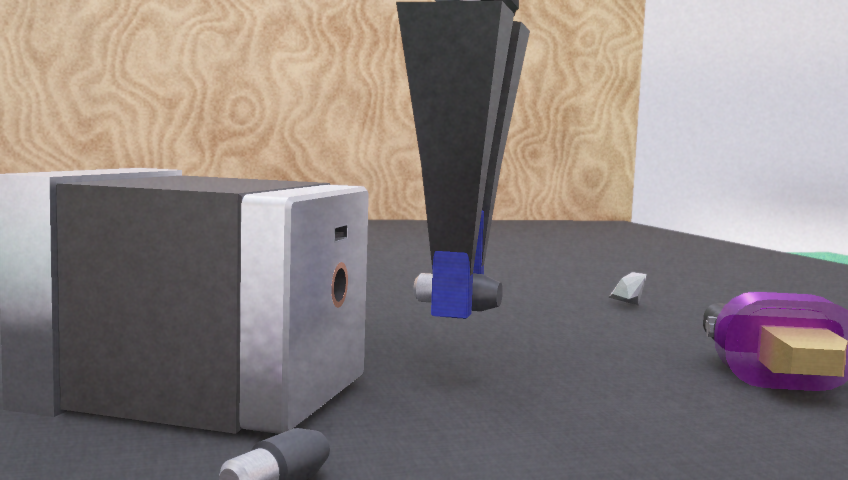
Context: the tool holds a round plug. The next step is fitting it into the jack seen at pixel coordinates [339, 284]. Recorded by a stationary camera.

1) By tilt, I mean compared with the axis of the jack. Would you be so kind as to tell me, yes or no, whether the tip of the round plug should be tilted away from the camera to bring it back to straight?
No

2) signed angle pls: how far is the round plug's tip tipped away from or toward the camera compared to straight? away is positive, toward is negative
+4°

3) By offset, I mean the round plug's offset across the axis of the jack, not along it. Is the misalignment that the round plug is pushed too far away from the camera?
Yes

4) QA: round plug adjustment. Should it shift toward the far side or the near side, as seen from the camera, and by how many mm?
Near side, 43.0 mm

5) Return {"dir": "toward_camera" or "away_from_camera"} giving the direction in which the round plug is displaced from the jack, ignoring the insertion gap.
{"dir": "away_from_camera"}

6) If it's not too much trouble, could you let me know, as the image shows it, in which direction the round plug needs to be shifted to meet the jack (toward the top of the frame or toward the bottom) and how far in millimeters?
Toward the bottom of the frame, 1.7 mm

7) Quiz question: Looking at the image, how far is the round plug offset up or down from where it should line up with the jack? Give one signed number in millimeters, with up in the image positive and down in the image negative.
+1.7 mm

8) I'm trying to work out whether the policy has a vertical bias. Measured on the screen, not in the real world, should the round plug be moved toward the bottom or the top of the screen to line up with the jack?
Bottom
